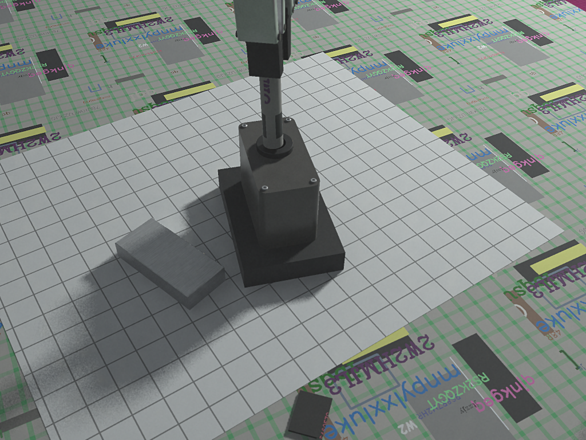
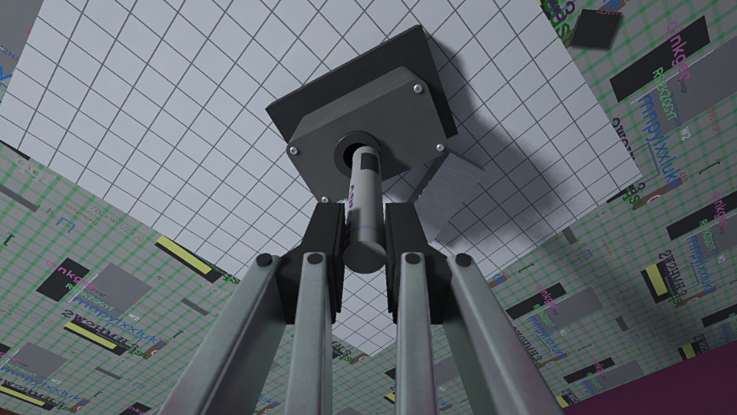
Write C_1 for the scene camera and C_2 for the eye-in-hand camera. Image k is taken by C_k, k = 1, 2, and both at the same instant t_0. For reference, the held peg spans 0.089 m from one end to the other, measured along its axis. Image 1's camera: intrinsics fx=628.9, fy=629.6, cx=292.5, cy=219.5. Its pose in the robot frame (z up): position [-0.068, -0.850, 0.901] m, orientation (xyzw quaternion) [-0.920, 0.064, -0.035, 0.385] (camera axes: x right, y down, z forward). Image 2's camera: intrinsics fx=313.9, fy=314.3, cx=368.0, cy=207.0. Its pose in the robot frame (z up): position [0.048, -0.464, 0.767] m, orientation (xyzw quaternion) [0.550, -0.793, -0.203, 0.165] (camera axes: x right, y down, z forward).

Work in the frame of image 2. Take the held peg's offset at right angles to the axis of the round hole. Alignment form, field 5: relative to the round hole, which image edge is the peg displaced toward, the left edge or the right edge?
Right edge
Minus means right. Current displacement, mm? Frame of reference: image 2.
-5.0 mm
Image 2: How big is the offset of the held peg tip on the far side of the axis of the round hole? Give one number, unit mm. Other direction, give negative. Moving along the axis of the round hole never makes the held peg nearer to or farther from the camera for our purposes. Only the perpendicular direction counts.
+0.4
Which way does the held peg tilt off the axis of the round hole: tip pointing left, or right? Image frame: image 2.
right
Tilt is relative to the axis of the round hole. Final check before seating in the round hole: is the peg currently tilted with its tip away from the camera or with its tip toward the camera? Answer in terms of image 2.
It is tilted with its tip 2.4° toward the camera.
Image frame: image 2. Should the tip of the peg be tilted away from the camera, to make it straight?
Yes
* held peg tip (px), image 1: (273, 143)
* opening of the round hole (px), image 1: (274, 142)
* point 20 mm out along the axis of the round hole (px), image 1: (274, 122)
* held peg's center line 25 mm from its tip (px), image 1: (271, 116)
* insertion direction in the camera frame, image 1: [-0.02, 0.71, 0.70]
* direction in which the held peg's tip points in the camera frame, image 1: [0.02, 0.75, 0.67]
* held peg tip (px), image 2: (366, 158)
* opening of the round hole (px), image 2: (357, 157)
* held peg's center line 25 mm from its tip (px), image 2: (365, 177)
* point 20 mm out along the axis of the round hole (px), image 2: (358, 170)
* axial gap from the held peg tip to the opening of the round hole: 3.0 mm
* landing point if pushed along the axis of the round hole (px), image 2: (366, 157)
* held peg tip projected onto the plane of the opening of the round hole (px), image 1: (273, 146)
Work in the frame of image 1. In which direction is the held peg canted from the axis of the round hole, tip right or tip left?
right
